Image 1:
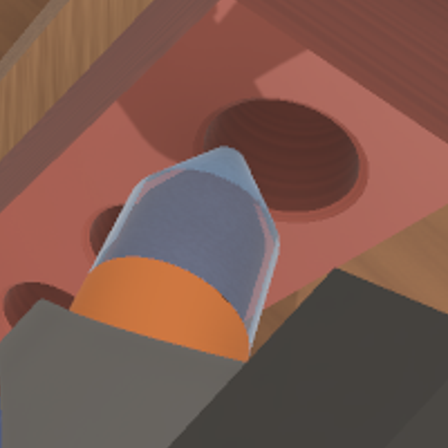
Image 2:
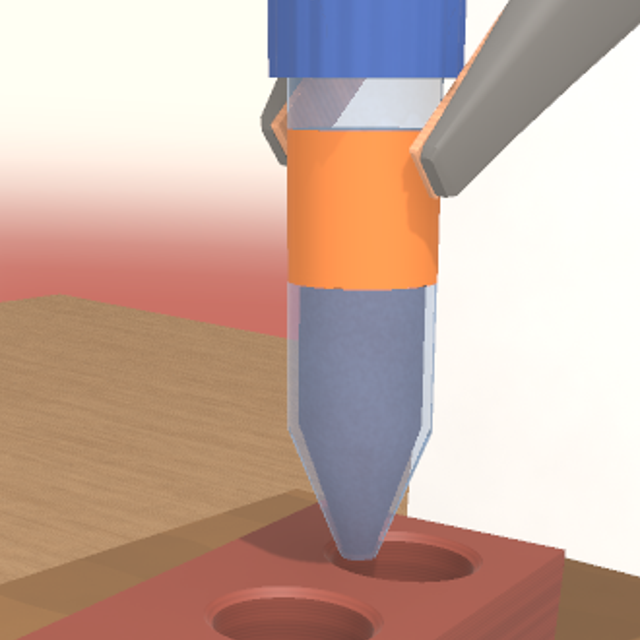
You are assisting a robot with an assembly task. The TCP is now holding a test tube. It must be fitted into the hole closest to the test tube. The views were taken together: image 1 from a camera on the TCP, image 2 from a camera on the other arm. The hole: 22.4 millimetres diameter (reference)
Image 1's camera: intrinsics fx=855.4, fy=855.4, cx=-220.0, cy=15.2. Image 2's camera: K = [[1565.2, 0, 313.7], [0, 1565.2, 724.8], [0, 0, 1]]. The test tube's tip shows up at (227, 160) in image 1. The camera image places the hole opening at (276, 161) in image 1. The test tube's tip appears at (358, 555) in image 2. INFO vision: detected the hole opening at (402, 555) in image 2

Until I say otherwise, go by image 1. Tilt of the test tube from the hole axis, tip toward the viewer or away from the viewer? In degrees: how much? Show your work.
Tip at (227, 160)
30 mm back along its center line: (181, 272)
If it were straight, that would be at (191, 282)
The difference has a component of 5.8 px toward the viewer
At about 4.97 px/mm, that's 5.8 / 4.97 = 1.2 mm
Its back end leans asin(1.2 / 30) = 2° that way, so its tip points away from the viewer
Final answer: away, 2 degrees

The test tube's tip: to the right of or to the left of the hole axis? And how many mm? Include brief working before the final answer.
Tip at (227, 160), hole at (276, 161)
Gap along the axis ≈ 0.3 mm
Pushed straight in, it lands at (227, 159)
Its miss has a component of 48.0 px to the left
Scale that way ≈ 6.92 px/mm
Offset = 48.0 / 6.92 = 6.9 mm
Final answer: left, 6.9 mm

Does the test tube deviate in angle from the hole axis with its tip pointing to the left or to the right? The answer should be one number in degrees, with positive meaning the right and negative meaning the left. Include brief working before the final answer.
Tip at (227, 160)
30 mm back along its center line: (181, 272)
If it were straight, that would be at (191, 282)
The difference has a component of 12.2 px to the left
At about 7.86 px/mm, that's 12.2 / 7.86 = 1.6 mm
Its back end leans asin(1.6 / 30) = 3° that way, so its tip points to the right
Final answer: +3

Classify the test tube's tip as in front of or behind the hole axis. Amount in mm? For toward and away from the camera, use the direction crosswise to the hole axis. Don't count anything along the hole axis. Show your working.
Image 1: tip at (227, 160), hole at (276, 161)
Image 2: tip at (358, 555), hole at (402, 555)
Let g be the gap along the axis, d the offset away from image 1's camera, and s the offset to the right in image 1
s ≈ -6.9 mm
In image 1 it looks 1.8 mm out along the axis: 0.6 g + 0.8 d + 0.03 s = 1.8
In image 2 it looks -0.5 mm out along the axis: 0.95 g - 0.31 d + 0.02 s = -0.5
Solving: g = 0.4 mm, d = 2.2 mm
Final answer: behind, 2.2 mm
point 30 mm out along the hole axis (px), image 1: (248, 288)
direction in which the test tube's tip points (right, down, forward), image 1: [0.58, -0.42, 0.69]
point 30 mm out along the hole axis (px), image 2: (418, 361)
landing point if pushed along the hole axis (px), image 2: (358, 557)

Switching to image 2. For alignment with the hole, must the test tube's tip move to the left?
no
